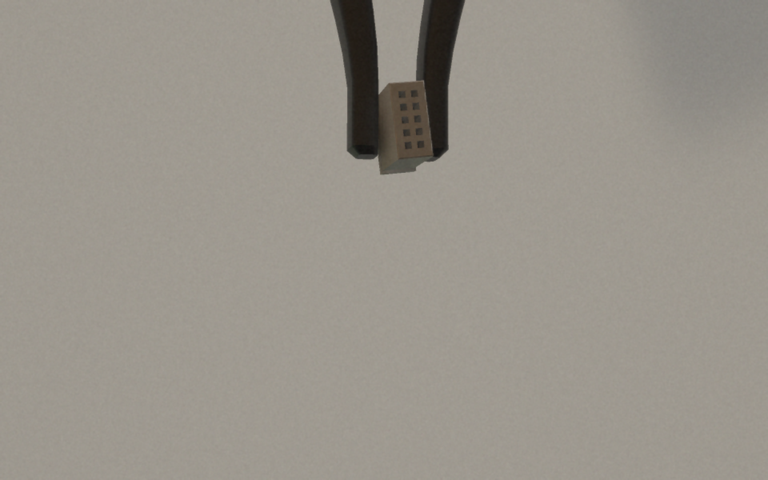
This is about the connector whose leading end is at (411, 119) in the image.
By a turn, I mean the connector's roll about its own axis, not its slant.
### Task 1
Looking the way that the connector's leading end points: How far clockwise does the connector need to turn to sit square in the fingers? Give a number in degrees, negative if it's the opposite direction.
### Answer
-7
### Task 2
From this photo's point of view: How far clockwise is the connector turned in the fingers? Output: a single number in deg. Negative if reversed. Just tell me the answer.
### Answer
-7
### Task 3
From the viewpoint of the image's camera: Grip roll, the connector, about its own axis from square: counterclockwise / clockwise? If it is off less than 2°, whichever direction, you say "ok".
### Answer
Counterclockwise
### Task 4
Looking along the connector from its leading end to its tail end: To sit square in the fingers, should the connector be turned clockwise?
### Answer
Yes
